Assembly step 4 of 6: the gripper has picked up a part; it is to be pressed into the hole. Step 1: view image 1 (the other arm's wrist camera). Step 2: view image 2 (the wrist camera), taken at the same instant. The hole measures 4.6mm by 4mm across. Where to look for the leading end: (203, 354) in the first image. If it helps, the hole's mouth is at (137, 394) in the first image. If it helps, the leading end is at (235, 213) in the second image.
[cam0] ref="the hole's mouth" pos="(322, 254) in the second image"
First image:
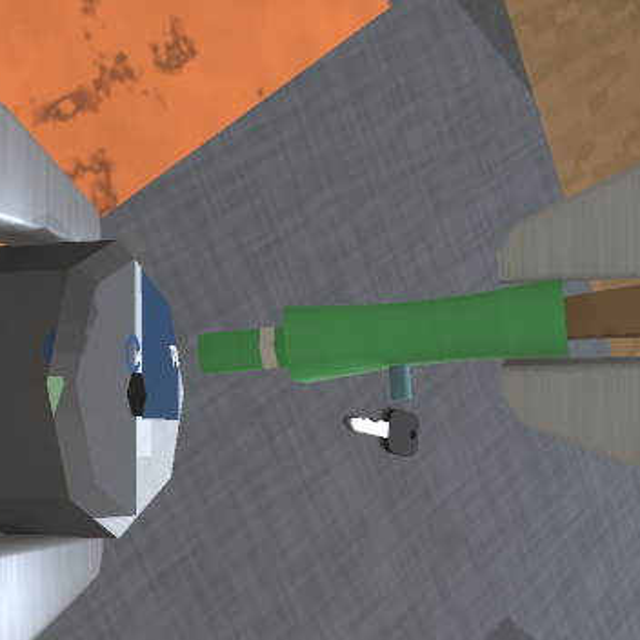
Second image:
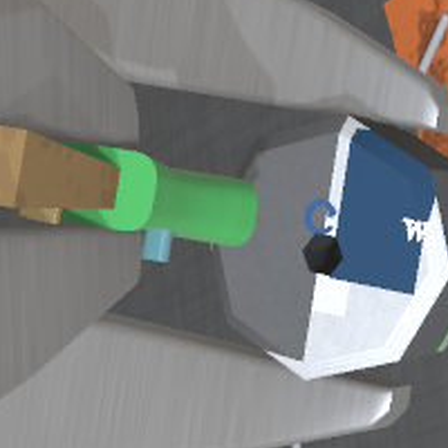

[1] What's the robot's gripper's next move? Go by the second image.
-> Swing the part's back end 4° toward the bottom of the picture and 6° further from the camera, pivoting on its leading end. Shift the part 4.2 mm toward the bottom of the picture and 5.5 mm nearer to the camera. Then push it straight in.
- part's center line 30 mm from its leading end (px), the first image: (546, 320)
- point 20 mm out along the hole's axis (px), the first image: (340, 391)
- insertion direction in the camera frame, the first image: [-0.96, 0.00, 0.26]
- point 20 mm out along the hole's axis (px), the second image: (235, 257)
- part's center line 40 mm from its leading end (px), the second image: (40, 174)
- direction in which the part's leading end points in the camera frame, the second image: [0.24, 0.02, 0.97]
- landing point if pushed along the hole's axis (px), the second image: (274, 214)
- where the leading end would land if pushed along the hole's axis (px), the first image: (109, 357)
